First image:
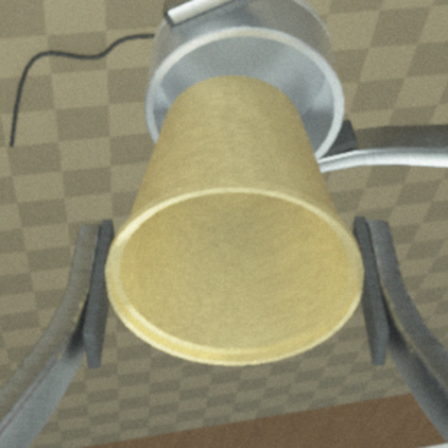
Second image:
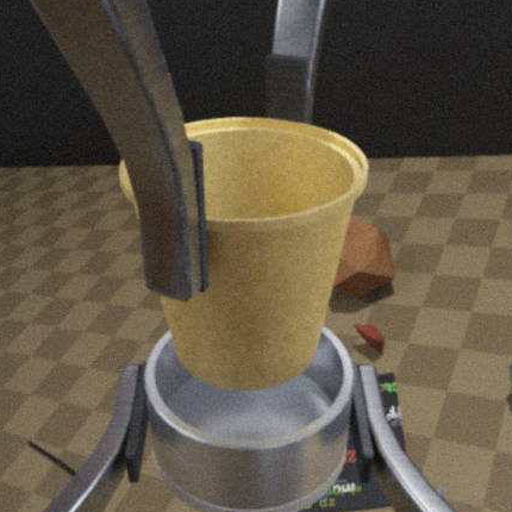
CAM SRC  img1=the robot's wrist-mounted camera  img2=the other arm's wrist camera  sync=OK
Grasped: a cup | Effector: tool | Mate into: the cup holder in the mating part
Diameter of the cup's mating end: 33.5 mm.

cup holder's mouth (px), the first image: [244, 113]
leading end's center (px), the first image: [232, 131]
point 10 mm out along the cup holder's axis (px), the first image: [245, 138]
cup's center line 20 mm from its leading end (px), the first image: [233, 189]
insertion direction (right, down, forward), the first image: [0.01, -0.53, 0.85]
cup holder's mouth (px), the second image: [249, 365]
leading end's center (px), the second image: [246, 340]
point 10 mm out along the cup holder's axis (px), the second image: [248, 332]
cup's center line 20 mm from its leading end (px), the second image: [245, 270]
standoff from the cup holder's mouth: 0.0048 m
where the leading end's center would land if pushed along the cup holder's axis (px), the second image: [246, 355]
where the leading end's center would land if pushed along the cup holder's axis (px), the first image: [232, 119]
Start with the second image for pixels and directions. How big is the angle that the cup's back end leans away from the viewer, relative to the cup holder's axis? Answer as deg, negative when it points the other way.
0
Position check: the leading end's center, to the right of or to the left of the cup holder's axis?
left
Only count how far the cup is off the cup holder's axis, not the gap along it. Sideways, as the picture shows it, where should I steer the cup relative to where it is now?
Further right
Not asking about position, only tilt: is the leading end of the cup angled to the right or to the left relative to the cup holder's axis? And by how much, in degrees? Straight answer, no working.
0 deg
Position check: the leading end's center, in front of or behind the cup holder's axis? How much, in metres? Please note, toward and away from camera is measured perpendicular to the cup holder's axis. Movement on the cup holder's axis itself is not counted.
behind, 0.0035 m
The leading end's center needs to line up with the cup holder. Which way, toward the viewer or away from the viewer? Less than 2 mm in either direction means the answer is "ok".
toward
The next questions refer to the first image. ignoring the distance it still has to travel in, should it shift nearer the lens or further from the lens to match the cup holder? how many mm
nearer the lens, 2.0 mm
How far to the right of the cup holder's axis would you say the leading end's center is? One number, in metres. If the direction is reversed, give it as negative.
-0.0029
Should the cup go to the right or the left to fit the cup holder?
It should go to the right.
